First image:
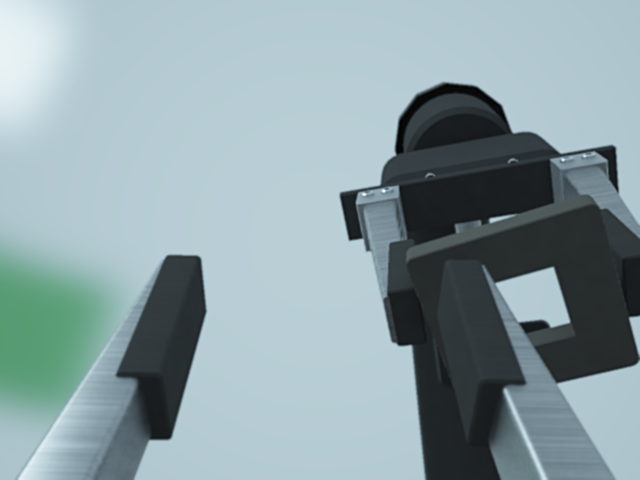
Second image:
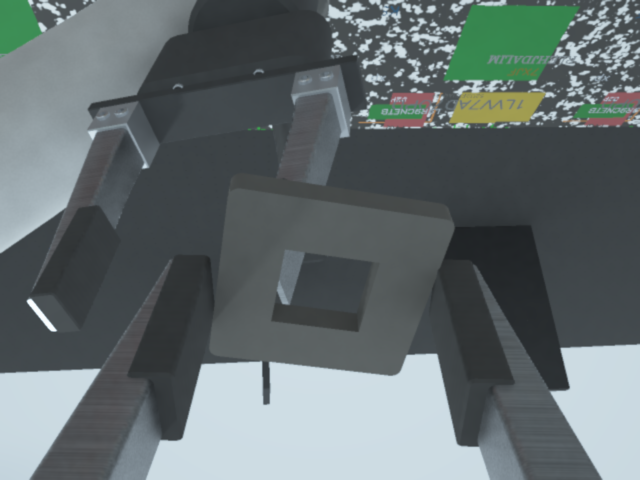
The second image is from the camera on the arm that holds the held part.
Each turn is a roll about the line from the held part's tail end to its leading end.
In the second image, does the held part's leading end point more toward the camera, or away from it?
Away
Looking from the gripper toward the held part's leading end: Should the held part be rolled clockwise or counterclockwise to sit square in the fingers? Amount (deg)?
10° counterclockwise
